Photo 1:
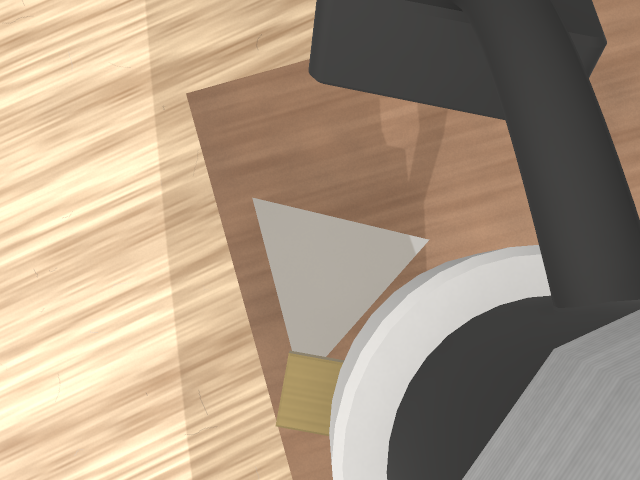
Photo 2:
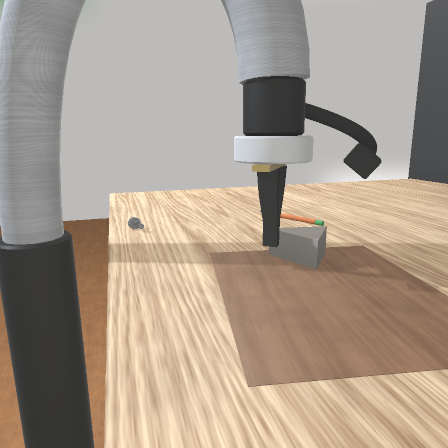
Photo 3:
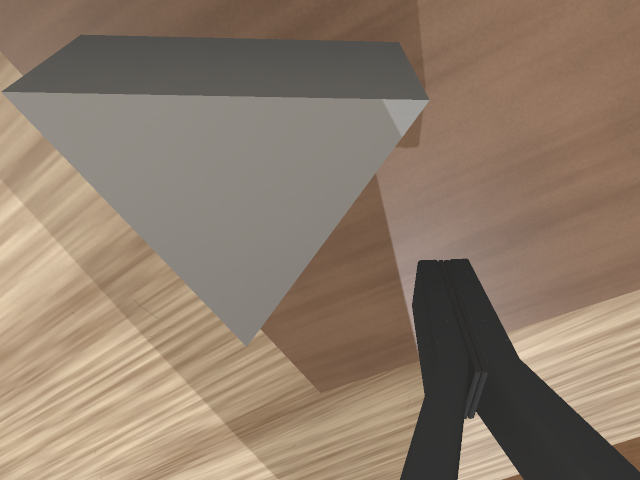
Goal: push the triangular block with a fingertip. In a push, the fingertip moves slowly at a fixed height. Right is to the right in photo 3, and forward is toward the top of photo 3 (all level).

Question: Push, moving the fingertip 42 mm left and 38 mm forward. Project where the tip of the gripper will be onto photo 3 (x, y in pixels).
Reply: (253, 143)

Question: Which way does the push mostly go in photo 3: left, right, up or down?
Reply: left

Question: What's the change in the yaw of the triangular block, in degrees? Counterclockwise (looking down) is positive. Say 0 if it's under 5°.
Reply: 36

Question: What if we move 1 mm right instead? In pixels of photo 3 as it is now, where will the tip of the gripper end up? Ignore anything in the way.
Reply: (443, 284)
